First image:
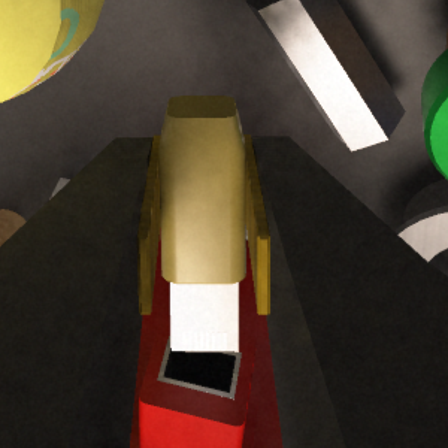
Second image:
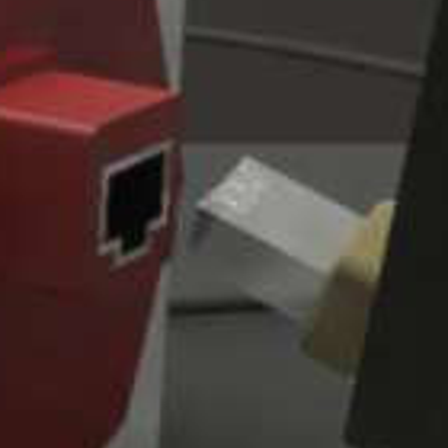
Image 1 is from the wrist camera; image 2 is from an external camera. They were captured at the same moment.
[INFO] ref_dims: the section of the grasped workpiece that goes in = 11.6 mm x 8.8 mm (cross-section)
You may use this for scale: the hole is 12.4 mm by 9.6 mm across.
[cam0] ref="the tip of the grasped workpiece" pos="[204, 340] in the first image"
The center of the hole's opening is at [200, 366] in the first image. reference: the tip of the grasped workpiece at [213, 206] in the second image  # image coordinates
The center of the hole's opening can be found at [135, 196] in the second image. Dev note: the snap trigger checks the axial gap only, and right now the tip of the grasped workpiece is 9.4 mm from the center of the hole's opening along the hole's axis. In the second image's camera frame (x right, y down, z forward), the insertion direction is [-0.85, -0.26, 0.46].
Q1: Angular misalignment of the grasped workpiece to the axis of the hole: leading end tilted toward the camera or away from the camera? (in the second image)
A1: Toward
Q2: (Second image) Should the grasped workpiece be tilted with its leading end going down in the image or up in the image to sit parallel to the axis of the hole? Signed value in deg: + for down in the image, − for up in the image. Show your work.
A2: Leading end at [213, 206]
10 mm back along its center line: [298, 251]
If it were straight, that would be at [301, 223]
The difference has a component of 27.7 px down in the image
At about 10.09 px/mm, that's 27.7 / 10.09 = 2.7 mm
Its back end leans asin(2.7 / 10) = 16° that way, so its leading end points up in the image
Answer: 16
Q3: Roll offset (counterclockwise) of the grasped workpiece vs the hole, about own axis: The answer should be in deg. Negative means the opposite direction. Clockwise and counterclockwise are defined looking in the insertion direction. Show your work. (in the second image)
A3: Across its leading end, its midline runs from [201, 239] to [225, 171]
Matched to the hole, that would run from [197, 242] to [228, 168]
So it's rolled about 11° counterclockwise
Answer: 11
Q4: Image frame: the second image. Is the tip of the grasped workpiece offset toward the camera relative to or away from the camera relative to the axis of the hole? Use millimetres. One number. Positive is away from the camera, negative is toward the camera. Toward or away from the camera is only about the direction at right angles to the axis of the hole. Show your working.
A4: The second image: leading end at [213, 206], hole at [135, 196]
The first image: leading end at [204, 340], hole at [200, 366]
Let g be the gap along the axis, d the offset away from the second image's camera, and s the offset downward in the second image
s ≈ -0.7 mm
In the second image it looks 8.0 mm out along the axis: 0.89 g + 0.46 d = 8.0
In the first image it looks 0.5 mm across the axis (right is positive): -0.9 d + 0.44 s = 0.5
Solving: g = 9.5 mm, d = -0.9 mm
Answer: -0.9
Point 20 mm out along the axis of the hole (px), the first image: [205, 296]
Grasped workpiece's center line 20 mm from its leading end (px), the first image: [203, 236]
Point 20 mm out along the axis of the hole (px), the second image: [308, 232]
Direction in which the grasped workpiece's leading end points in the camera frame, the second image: [-0.85, -0.50, 0.19]
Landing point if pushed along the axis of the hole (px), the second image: [132, 189]
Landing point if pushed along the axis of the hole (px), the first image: [202, 371]
